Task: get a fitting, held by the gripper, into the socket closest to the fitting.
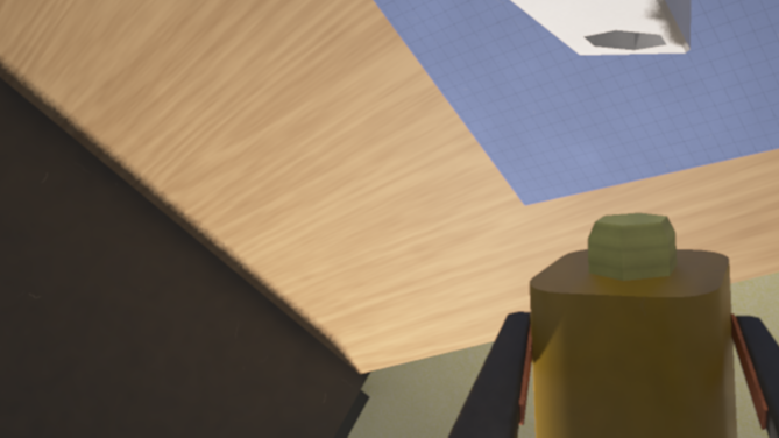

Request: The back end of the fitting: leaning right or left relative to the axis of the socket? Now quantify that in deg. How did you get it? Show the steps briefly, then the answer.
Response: Tip at (631, 218)
30 mm back along its center line: (638, 373)
If it were straight, that would be at (626, 380)
The difference has a component of 11.7 px right
At about 5.26 px/mm, that's 11.7 / 5.26 = 2.2 mm
Its back end leans asin(2.2 / 30) = 4° that way, so its tip points left
So: Right, 4 deg

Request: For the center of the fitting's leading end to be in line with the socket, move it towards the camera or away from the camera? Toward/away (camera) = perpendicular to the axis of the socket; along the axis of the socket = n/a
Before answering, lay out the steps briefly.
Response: Tip at (631, 218), socket at (625, 40)
Gap along the axis ≈ 36.5 mm
Pushed straight in, it lands at (636, 35)
Its miss has a component of 5.5 px towards the camera
Scale that way ≈ 1.16 px/mm
Offset = 5.5 / 1.16 = 4.7 mm
So: Away

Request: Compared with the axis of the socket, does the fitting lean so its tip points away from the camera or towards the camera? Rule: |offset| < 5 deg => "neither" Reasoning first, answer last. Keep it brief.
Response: If it were straight, the fitting would be seen about 92° from end-on
It's seen about 100° from end-on
Its back end leans 100 - 92 = 8° away from the camera, so its tip points towards the camera
So: Towards
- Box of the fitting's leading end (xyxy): [595, 212, 666, 225]
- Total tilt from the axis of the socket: 9 deg
